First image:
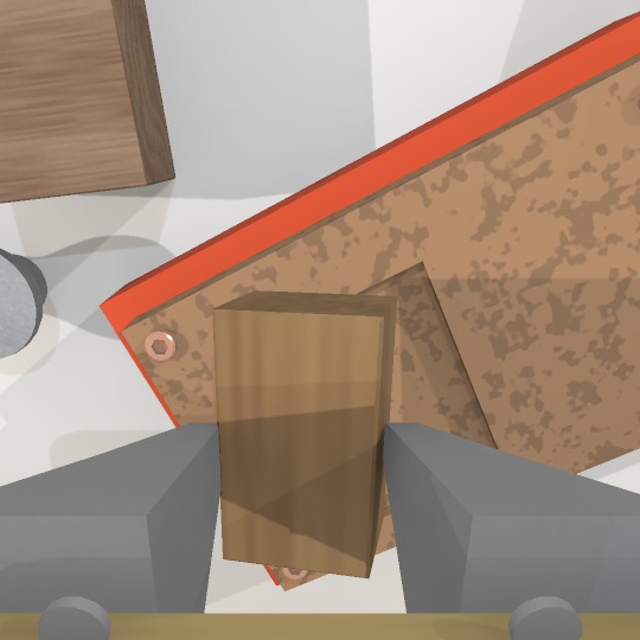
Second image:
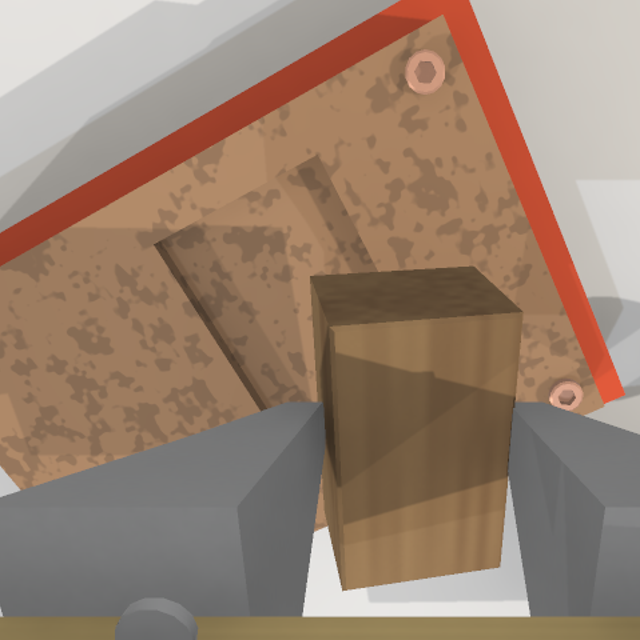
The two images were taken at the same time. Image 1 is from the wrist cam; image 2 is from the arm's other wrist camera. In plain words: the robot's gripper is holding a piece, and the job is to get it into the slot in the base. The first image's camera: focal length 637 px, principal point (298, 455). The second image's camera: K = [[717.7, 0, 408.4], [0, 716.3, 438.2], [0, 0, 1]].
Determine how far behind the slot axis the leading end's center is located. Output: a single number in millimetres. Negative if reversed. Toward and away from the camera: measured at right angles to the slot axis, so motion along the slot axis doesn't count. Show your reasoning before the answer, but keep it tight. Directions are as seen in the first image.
The first image: leading end at (322, 409), slot at (394, 404)
The second image: leading end at (393, 395), slot at (307, 327)
Let g be the gap along the axis, d the offset away from the first image's camera, and s the offset to the right in the first image
s ≈ -13.0 mm
In the first image it looks -3.5 mm out along the axis: 0.39 g + 0.91 d + 0.12 s = -3.5
In the second image it looks 4.0 mm out along the axis: 0.32 g - 0.72 d + 0.61 s = 4.0
Solving: g = 16.5 mm, d = -9.2 mm
So: -9.2
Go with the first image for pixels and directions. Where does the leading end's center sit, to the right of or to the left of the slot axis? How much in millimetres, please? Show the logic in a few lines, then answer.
Leading end at (322, 409), slot at (394, 404)
Gap along the axis ≈ 16.8 mm
Pushed straight in, it lands at (319, 377)
Its miss has a component of 66.6 px to the left
Scale that way ≈ 5.13 px/mm
Offset = 66.6 / 5.13 = 13.0 mm
So: 13.0 mm left
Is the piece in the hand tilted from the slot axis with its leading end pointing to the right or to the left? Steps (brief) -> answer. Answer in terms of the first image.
Leading end at (322, 409)
20 mm back along its center line: (294, 451)
If it were straight, that would be at (326, 461)
The difference has a component of 28.4 px to the left
At about 7.01 px/mm, that's 28.4 / 7.01 = 4.1 mm
Its tail end leans asin(4.1 / 20) = 12° that way, so its leading end points to the right
So: right
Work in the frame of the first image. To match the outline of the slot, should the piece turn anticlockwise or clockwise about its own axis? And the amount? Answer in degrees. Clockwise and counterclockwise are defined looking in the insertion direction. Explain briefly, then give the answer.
Across its leading end, its midline runs from (259, 404) to (387, 414)
Matched to the slot, that would run from (266, 431) to (381, 385)
So it's rolled about 26° clockwise
So: 26° anticlockwise
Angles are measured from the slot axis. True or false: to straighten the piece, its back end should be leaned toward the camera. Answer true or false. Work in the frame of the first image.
false
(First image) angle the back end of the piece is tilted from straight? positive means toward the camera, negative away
+7°
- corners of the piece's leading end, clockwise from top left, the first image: (258, 293), (394, 298), (380, 515), (261, 502)
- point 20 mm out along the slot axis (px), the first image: (410, 447)
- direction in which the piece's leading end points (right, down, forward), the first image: [0.23, -0.36, 0.90]
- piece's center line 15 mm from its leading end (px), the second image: (416, 443)
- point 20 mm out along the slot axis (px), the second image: (289, 368)
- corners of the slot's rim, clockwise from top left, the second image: (153, 244), (317, 154), (446, 403), (298, 470)
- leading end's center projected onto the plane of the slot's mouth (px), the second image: (395, 358)
